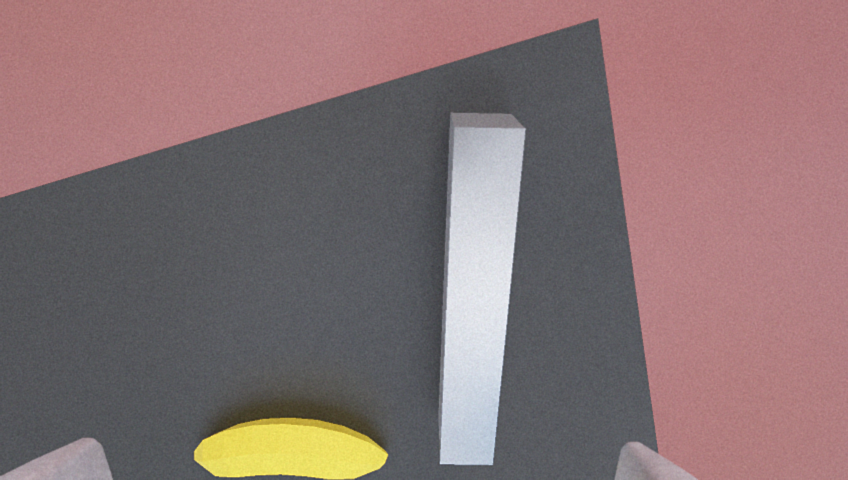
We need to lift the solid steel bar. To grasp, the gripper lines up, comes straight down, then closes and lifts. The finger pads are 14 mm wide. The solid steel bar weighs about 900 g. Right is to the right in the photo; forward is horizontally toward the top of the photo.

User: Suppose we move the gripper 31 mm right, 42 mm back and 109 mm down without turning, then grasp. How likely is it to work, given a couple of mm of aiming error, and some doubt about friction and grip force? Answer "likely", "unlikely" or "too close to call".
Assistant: too close to call
